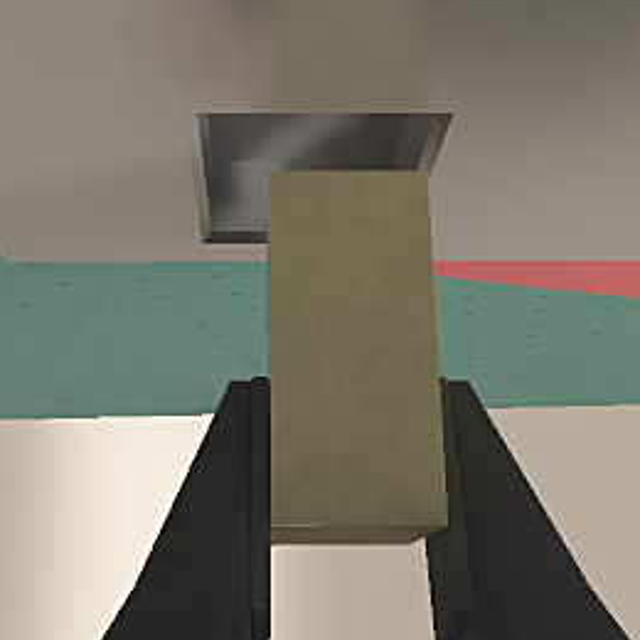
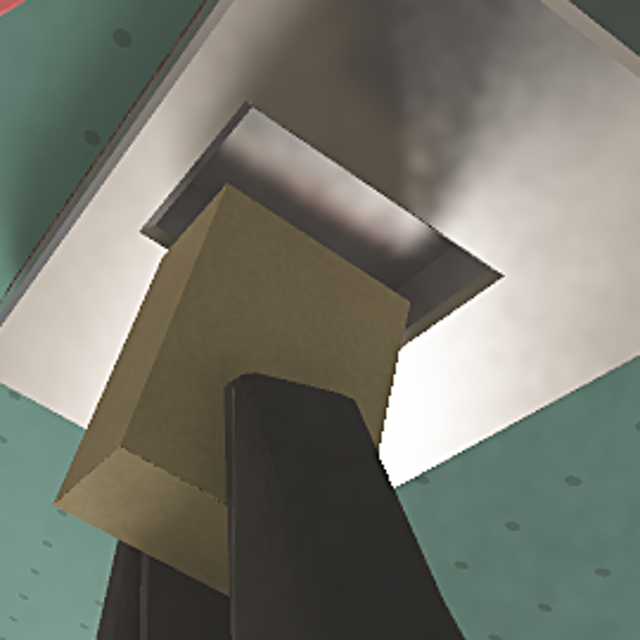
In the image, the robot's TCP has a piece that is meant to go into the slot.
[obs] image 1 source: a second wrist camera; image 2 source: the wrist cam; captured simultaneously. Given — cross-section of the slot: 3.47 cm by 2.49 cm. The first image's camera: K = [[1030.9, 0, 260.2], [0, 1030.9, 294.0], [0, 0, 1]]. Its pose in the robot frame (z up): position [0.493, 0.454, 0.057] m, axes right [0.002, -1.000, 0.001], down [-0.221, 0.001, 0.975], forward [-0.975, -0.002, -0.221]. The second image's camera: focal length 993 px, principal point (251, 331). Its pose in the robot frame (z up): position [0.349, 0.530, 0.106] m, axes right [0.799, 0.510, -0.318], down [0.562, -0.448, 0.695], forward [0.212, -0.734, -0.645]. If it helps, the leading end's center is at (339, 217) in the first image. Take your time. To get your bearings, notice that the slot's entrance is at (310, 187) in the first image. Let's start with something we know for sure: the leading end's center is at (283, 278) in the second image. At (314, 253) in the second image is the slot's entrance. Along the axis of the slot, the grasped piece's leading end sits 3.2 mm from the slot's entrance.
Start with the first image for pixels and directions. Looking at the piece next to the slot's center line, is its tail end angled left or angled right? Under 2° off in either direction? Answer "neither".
neither

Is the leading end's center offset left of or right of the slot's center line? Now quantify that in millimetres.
right, 3.4 mm

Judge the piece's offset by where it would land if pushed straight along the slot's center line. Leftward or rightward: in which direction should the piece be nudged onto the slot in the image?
Leftward

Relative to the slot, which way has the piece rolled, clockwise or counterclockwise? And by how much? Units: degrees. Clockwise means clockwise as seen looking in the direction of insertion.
0°

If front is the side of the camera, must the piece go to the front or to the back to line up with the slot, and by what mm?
To the front, 1.7 mm.

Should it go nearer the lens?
Yes
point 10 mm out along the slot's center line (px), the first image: (311, 267)
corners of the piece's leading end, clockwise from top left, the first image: (268, 171), (427, 170), (396, 255), (267, 255)
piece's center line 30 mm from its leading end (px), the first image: (346, 471)
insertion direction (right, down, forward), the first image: [0.00, -0.95, 0.31]
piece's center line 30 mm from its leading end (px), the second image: (218, 480)
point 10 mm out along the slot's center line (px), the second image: (296, 311)
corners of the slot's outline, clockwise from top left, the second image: (249, 114), (489, 275), (365, 364), (151, 232)
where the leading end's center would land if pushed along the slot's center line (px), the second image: (289, 260)
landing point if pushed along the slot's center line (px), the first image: (338, 192)
